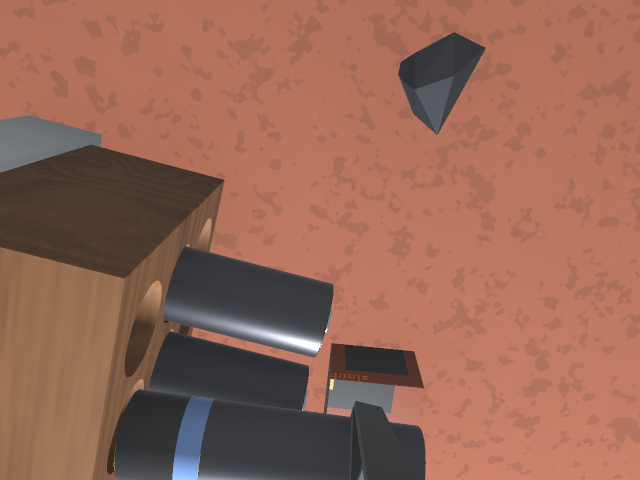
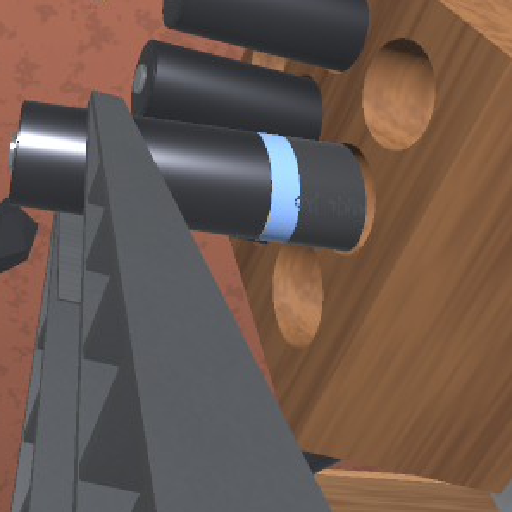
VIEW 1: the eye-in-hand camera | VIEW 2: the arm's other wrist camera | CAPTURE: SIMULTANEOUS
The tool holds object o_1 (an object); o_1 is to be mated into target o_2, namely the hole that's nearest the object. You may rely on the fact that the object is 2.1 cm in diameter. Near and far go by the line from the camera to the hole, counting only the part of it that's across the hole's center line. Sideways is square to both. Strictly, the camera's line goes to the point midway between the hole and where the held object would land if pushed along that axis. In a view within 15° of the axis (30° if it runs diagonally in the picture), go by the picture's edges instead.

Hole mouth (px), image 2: (343, 197)

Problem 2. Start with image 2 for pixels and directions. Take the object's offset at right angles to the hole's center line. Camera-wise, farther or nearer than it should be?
Nearer

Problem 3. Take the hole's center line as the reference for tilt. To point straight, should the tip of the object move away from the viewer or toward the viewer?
away
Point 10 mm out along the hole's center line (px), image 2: (299, 186)
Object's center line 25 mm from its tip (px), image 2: (225, 179)
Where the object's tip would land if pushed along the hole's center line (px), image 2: (347, 197)
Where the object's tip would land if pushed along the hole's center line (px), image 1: (124, 432)
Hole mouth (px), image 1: (126, 425)
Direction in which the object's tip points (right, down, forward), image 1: [-0.99, -0.14, -0.02]
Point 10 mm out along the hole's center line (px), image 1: (166, 435)

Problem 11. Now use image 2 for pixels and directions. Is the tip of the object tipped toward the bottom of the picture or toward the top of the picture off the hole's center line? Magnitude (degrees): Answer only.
Up, 5°

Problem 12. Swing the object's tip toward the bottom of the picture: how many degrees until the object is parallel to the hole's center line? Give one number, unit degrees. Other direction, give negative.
5
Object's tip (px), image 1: (129, 433)
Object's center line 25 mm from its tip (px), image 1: (232, 446)
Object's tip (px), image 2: (341, 196)

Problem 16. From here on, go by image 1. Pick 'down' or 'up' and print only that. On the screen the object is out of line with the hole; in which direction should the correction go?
up

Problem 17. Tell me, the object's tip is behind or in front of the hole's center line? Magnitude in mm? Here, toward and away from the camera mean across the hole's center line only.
0 mm

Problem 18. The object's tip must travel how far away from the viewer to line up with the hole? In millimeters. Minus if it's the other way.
0

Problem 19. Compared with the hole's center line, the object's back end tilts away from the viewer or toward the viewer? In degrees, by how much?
Toward, 4°
